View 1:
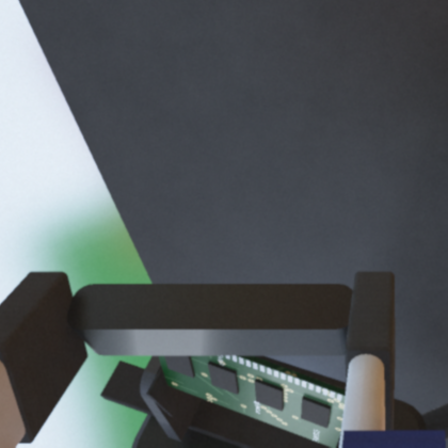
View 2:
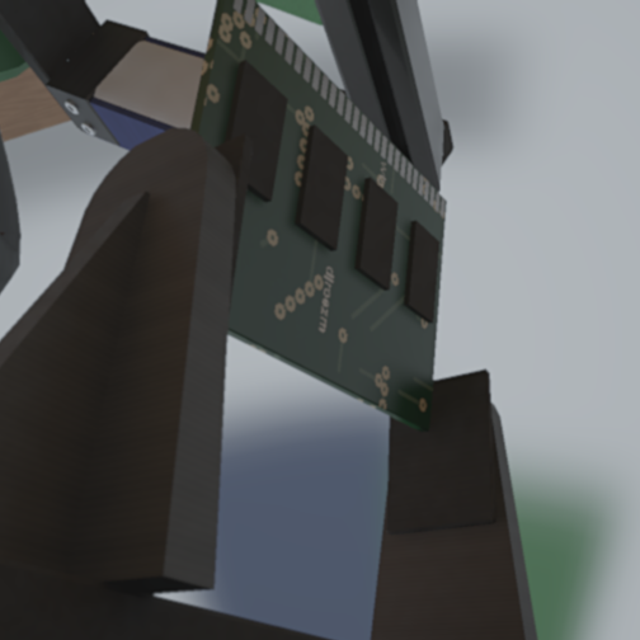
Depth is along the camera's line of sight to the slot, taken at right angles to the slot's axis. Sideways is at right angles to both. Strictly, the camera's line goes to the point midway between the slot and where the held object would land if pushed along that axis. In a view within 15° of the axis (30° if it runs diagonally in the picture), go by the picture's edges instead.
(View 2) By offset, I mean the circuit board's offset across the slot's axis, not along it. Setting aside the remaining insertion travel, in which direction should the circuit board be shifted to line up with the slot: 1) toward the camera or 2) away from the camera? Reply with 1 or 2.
2

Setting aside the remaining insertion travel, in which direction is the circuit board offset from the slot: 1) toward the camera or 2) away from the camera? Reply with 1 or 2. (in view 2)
1

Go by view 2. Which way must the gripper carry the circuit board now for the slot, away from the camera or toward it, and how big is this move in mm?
Away from the camera, 2 mm.

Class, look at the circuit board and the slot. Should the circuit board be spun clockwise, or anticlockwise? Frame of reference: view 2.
clockwise

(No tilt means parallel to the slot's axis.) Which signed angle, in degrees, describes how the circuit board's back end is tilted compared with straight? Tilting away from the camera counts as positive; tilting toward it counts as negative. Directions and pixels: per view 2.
+8.5°

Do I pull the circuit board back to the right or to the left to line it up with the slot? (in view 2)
right

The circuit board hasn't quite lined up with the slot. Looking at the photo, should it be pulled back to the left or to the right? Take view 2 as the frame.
It should be pulled back to the right.

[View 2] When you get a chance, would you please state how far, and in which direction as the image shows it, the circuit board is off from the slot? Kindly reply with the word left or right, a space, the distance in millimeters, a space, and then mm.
left 3 mm
